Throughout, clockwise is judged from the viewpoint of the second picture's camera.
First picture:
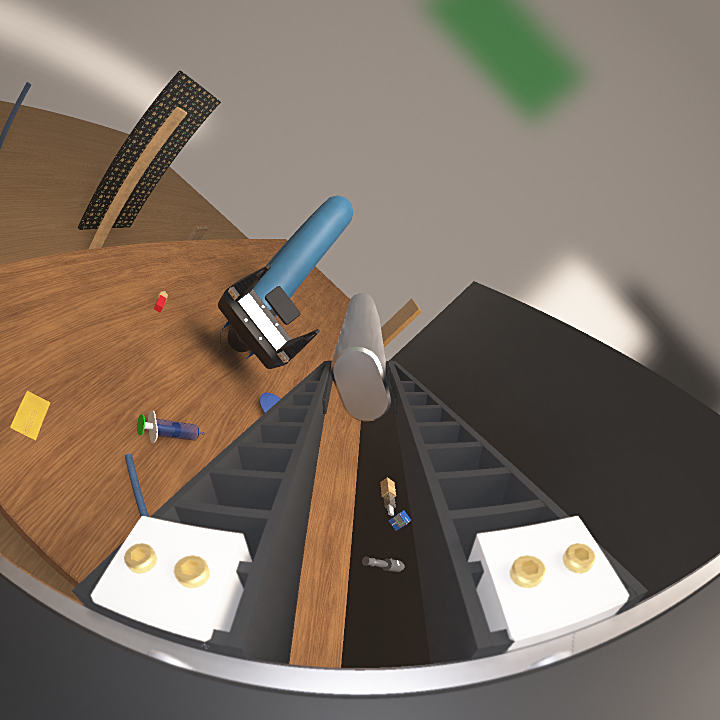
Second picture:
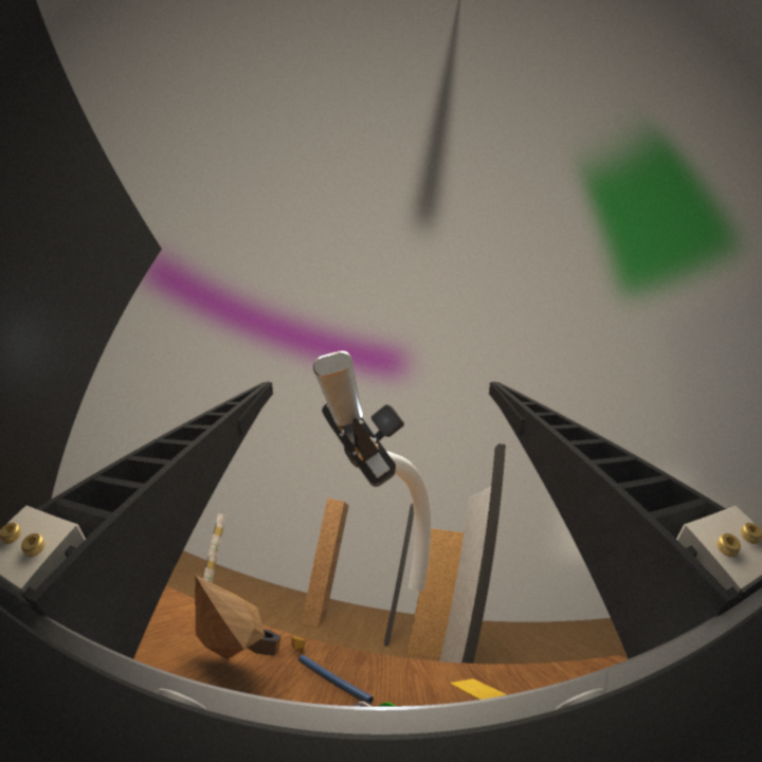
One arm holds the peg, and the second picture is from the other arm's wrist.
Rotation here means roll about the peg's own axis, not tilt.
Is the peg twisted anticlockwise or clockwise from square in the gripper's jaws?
Clockwise
